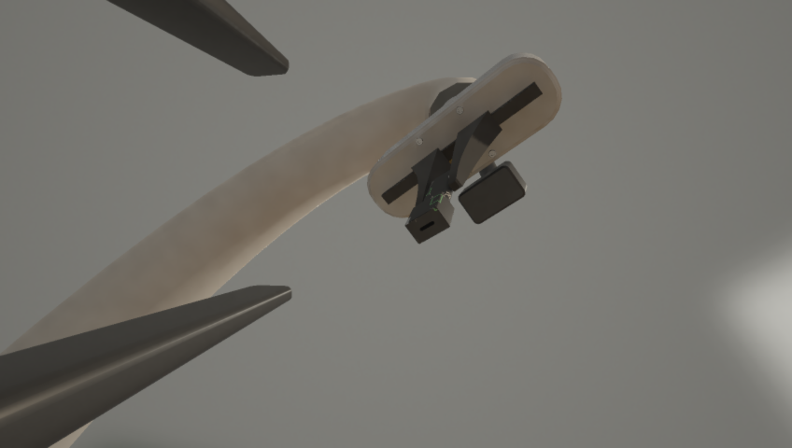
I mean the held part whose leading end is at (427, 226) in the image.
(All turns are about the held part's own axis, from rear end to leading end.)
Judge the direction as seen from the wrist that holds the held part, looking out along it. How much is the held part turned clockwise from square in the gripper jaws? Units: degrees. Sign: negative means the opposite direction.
-3.1

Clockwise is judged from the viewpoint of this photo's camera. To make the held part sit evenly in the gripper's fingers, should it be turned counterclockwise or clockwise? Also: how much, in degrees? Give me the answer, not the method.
3.1 degrees counterclockwise
